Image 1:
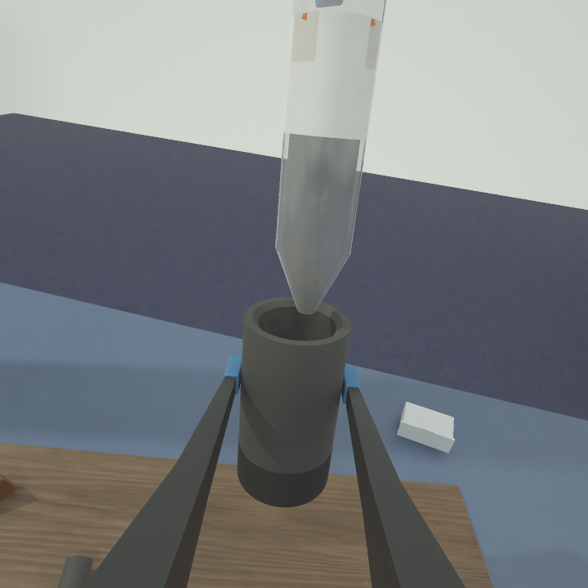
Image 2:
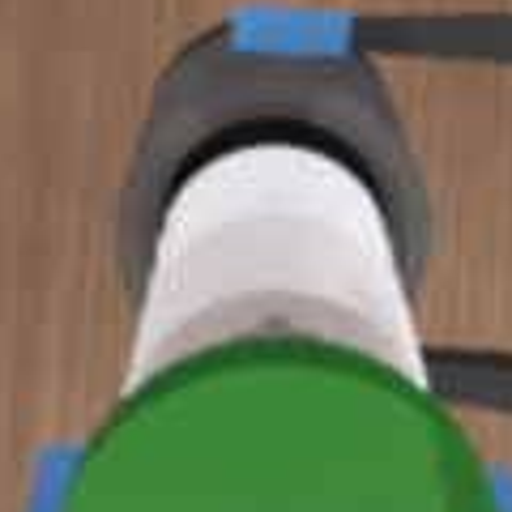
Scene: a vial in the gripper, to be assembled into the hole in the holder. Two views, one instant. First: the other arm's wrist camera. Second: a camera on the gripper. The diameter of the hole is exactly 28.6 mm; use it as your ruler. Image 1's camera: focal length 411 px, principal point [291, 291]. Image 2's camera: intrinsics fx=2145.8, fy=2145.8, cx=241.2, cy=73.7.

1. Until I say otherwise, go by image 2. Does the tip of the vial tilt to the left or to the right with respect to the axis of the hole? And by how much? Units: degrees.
0.0°

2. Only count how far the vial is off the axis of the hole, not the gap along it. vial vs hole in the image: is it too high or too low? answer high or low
high

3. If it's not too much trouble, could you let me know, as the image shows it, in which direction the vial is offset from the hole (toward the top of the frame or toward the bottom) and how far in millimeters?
Toward the top of the frame, 2.8 mm

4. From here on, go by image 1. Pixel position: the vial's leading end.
[306, 310]

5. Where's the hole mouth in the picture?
[297, 318]

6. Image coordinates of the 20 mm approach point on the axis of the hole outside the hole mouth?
[302, 265]

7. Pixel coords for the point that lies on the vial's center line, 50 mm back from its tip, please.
[321, 164]

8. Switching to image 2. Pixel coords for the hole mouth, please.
[273, 234]

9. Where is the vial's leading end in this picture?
[272, 217]

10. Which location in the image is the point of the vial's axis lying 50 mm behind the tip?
[274, 324]

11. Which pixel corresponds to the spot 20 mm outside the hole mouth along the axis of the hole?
[273, 273]

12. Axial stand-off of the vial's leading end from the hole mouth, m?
0.0033 m

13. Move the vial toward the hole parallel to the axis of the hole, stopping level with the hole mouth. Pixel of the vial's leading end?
[272, 212]

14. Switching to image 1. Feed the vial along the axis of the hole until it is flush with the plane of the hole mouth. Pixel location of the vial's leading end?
[305, 318]
